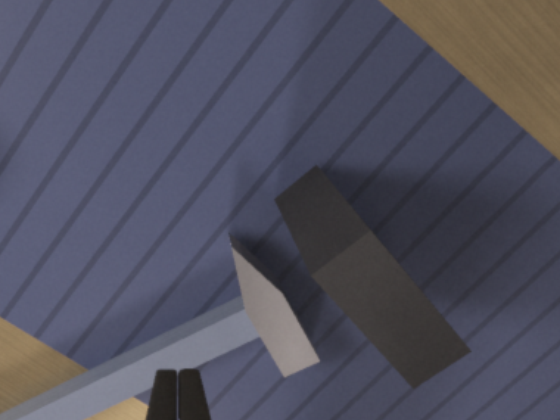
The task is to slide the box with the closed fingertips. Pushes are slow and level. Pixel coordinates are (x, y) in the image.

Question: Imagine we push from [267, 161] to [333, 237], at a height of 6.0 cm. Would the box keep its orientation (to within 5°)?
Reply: Yes
